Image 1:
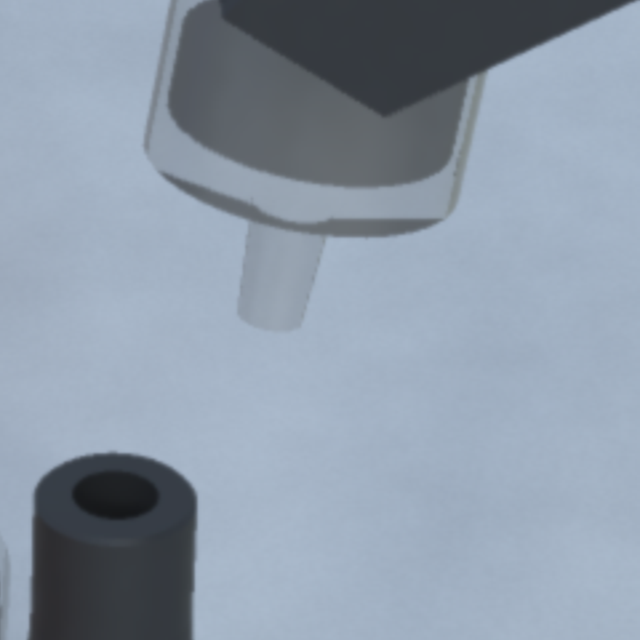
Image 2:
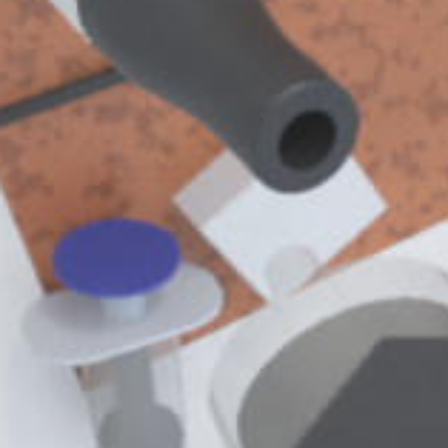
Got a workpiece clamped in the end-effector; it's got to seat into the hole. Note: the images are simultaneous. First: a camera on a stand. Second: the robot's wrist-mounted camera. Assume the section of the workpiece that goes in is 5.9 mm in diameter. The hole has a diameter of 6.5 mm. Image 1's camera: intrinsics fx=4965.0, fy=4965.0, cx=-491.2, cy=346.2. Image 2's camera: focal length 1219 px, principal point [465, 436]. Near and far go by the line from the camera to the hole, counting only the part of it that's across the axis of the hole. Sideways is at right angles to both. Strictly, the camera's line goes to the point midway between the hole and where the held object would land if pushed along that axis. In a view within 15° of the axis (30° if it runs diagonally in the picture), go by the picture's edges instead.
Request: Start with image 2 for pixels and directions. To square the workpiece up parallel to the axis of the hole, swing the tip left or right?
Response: left
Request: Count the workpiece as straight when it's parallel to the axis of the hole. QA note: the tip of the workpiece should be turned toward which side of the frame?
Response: Left
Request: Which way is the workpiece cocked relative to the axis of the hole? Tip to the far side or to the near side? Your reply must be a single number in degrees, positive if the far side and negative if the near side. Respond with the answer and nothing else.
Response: -1
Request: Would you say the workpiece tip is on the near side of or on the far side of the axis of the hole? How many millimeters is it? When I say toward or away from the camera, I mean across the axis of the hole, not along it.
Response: near side, 6 mm
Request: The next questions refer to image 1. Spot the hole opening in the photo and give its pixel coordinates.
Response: [115, 495]
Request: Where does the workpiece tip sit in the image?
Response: [269, 317]
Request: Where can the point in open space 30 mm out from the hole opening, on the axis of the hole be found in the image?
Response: [126, 148]
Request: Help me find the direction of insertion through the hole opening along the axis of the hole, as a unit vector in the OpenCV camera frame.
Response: [0.04, 0.84, 0.54]
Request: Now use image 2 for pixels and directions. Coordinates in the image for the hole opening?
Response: [307, 140]
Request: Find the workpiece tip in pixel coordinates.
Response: [289, 265]
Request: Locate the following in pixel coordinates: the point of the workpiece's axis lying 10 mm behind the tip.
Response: [333, 345]
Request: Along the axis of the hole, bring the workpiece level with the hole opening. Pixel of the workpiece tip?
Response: [207, 176]
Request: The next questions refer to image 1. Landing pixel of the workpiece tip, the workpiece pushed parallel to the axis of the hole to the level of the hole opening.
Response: [260, 493]
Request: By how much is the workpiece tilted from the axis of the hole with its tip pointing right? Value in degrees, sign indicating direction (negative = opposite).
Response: -8
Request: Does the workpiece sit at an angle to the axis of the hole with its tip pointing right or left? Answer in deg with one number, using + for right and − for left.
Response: -8
